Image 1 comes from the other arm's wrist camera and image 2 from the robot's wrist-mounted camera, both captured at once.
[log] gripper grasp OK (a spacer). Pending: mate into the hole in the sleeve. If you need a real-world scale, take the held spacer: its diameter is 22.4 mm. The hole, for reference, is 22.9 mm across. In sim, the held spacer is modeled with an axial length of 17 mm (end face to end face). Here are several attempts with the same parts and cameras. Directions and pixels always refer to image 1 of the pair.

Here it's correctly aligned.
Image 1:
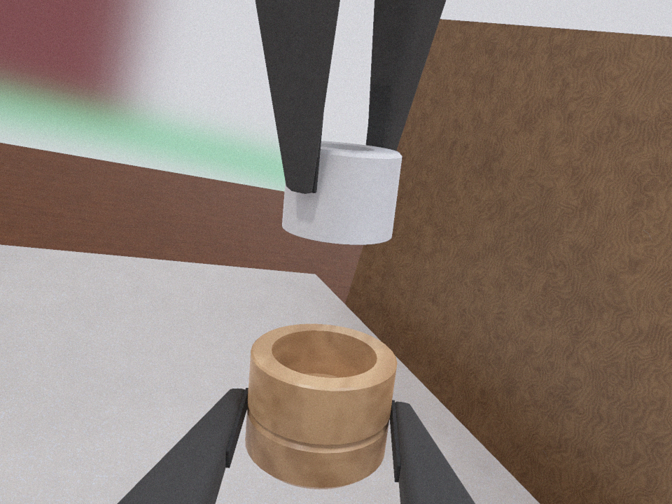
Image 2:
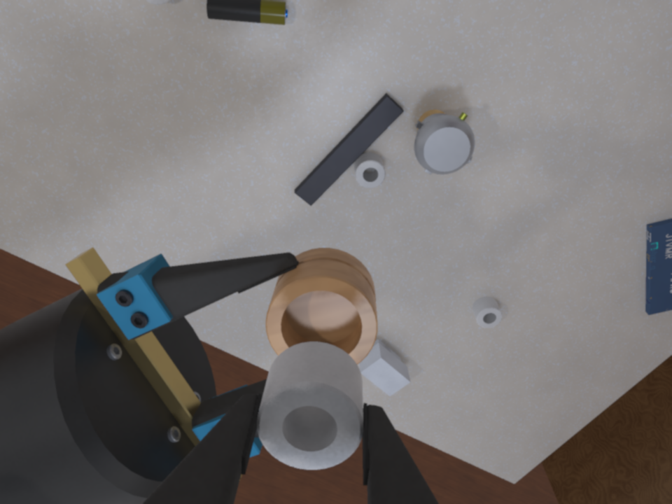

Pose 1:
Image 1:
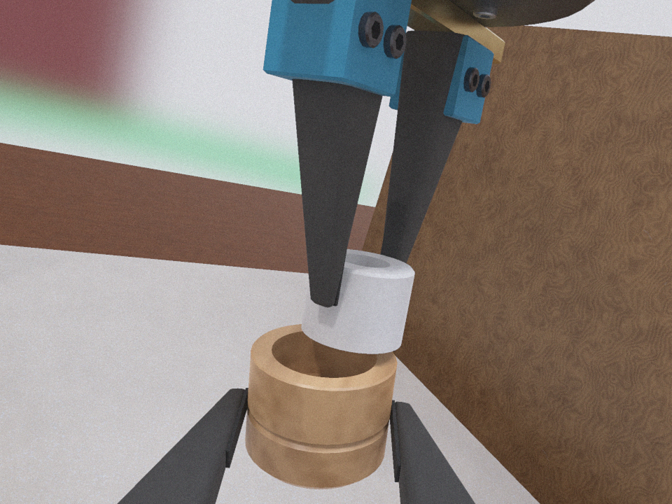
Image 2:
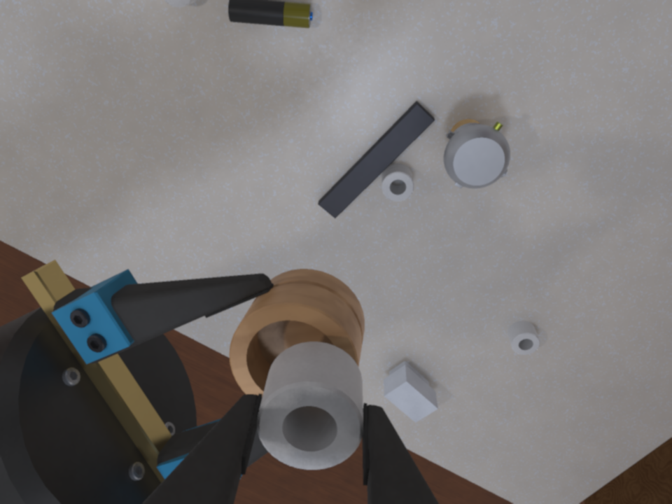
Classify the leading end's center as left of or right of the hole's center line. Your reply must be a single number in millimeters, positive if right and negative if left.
5.4
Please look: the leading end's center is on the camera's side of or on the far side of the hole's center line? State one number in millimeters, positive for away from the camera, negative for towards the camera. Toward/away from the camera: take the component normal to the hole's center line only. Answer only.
4.0
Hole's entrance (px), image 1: (324, 352)
